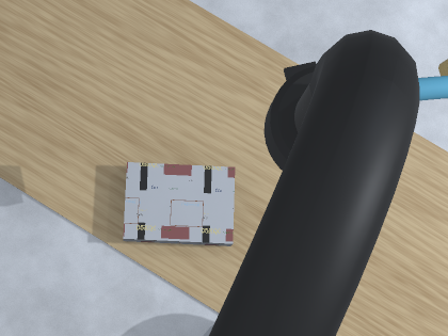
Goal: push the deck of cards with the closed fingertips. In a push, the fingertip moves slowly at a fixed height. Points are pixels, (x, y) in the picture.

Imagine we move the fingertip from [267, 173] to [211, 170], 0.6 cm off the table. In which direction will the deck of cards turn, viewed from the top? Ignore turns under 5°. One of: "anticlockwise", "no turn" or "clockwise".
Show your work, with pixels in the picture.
In the picture, it goes mostly left.
The center of mass is at [179, 204].
The push's line passes above the center of mass.
Pushing left, above the center of mass, turns it counterclockwise.
Answer: anticlockwise
